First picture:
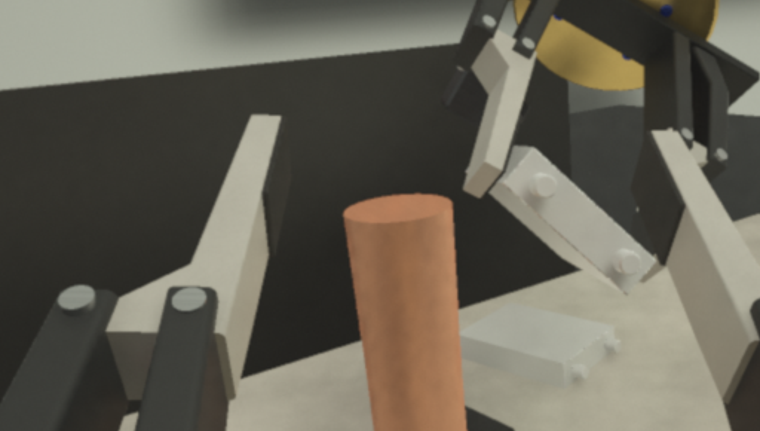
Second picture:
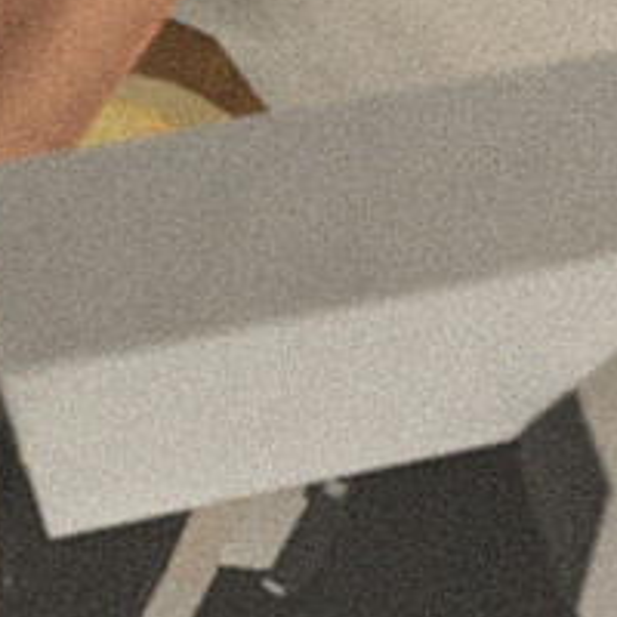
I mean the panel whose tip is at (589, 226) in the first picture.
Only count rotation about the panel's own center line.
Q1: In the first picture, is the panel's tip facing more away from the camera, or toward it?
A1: Toward
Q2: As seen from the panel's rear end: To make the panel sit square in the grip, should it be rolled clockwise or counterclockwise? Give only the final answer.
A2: Clockwise
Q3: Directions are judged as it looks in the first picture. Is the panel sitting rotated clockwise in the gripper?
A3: Yes
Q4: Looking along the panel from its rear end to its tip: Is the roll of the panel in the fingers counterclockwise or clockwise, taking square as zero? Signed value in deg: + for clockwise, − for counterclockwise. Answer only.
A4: -14
